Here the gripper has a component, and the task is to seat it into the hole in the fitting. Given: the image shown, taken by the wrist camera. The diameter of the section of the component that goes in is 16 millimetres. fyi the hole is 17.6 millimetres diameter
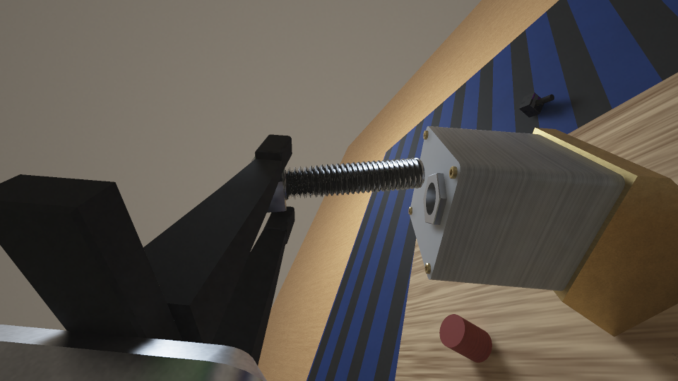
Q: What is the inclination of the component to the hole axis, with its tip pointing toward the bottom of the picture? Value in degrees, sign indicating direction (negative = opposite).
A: -9
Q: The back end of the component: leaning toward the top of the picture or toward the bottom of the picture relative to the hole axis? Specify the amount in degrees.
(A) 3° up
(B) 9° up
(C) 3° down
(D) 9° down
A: D
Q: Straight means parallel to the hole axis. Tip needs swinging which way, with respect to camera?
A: Toward the camera.
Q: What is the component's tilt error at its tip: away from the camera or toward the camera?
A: The tip is off by 12° away from the camera.
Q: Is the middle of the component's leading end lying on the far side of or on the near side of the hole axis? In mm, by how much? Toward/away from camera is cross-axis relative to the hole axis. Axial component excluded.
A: near side, 6.9 mm
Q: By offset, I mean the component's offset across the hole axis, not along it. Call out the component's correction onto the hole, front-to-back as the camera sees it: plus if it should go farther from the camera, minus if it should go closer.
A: +6.9 mm
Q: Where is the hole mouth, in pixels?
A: (430, 198)
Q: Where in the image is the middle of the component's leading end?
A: (418, 172)
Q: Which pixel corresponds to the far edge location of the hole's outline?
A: (426, 197)
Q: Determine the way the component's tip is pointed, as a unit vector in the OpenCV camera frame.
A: [0.98, -0.09, 0.17]
